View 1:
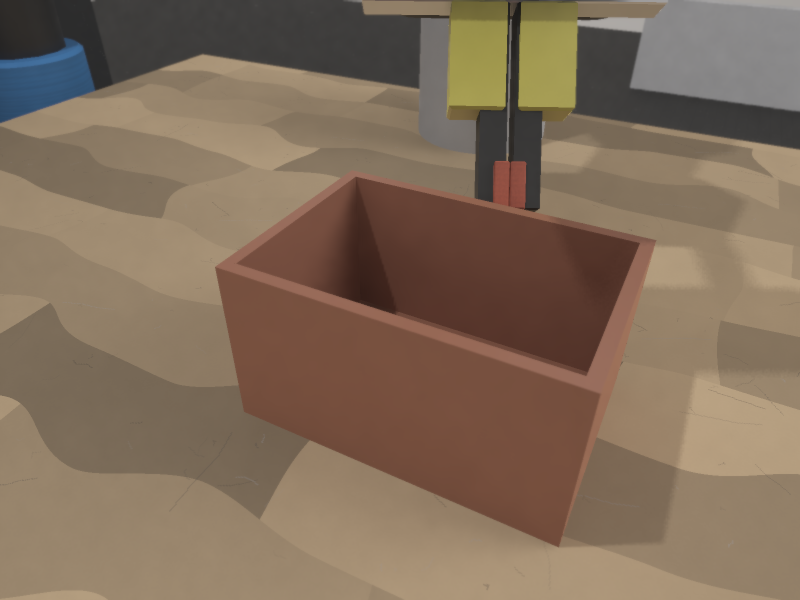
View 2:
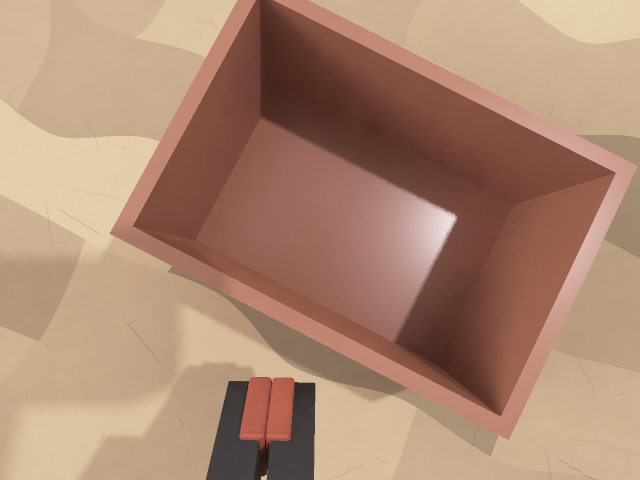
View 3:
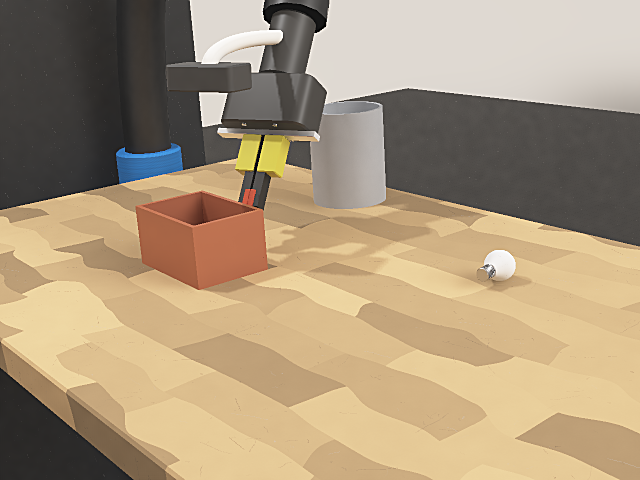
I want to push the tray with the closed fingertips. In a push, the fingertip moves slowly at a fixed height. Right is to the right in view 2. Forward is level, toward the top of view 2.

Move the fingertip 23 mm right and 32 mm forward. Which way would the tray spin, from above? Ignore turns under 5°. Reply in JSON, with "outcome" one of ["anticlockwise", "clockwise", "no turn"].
{"outcome": "anticlockwise"}

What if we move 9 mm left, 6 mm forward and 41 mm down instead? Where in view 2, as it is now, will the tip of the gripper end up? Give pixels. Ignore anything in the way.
(259, 345)
